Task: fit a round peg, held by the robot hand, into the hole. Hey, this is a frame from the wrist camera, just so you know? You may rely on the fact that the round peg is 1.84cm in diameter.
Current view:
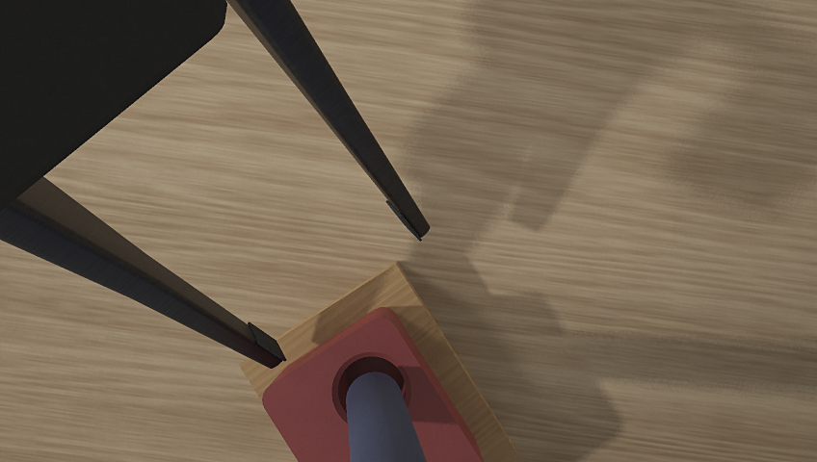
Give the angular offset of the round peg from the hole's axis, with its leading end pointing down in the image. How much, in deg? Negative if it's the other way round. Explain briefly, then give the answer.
Leading end at (374, 399)
30 mm back along its center line: (381, 435)
If it were straight, that would be at (369, 428)
The difference has a component of 7.4 px down in the image
At about 3.61 px/mm, that's 7.4 / 3.61 = 2.0 mm
Its rear end leans asin(2.0 / 30) = 4° that way, so its leading end points up in the image
Answer: -4
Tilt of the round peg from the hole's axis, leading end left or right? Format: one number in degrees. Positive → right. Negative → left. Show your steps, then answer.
Leading end at (374, 399)
30 mm back along its center line: (381, 435)
If it were straight, that would be at (369, 428)
The difference has a component of 12.7 px right
At about 3.6 px/mm, that's 12.7 / 3.6 = 3.5 mm
Its rear end leans asin(3.5 / 30) = 7° that way, so its leading end points left
Answer: -7
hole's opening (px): (371, 391)
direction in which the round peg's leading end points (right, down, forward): [-0.13, -0.05, 0.99]
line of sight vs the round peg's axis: 19°
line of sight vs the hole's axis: 15°
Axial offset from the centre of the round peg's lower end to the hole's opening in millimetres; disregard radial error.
Can't tell exactly when looking along the axis: roughly 0 to 12 mm. A side view would settle it.
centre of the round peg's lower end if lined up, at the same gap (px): (370, 398)
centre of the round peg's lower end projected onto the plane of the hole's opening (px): (375, 393)
